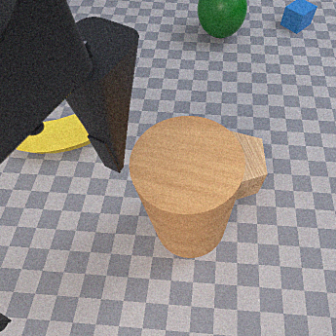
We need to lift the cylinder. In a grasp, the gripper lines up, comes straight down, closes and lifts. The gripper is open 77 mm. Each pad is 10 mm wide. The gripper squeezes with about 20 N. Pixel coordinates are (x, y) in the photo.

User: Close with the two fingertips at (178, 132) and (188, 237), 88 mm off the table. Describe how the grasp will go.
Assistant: It's held firmly, and lifts cleanly.
